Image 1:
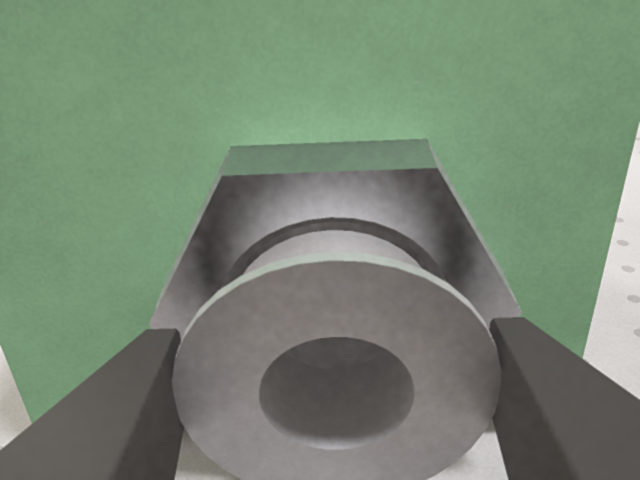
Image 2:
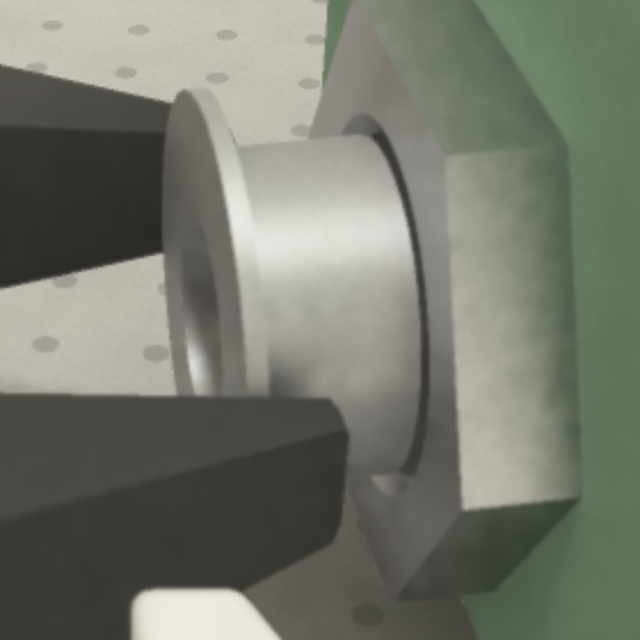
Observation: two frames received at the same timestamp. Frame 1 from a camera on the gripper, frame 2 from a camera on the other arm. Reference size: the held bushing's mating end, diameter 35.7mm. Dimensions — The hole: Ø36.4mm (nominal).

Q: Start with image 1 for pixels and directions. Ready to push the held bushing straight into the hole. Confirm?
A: Yes. It's lined up and straight, so guide it straight in.
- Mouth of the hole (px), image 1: (334, 319)
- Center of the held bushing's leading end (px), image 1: (333, 319)
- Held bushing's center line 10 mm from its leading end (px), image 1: (335, 358)
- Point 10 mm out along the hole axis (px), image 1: (335, 358)
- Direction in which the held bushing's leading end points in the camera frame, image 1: [0.00, -0.52, 0.85]
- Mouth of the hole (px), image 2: (373, 306)
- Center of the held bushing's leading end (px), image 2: (371, 305)
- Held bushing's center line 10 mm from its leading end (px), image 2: (278, 314)
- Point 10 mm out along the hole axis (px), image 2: (279, 315)
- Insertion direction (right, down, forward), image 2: [0.99, -0.10, 0.07]
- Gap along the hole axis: 0.2 mm
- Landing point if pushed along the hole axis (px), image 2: (373, 305)
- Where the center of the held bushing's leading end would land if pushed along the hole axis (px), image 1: (333, 318)
